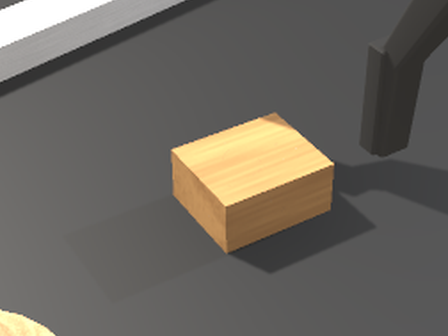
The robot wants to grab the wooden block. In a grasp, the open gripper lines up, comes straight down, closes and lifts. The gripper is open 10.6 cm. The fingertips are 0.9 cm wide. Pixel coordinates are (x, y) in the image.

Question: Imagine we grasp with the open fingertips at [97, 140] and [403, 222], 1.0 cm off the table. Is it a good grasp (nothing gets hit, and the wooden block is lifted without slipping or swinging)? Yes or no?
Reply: Yes
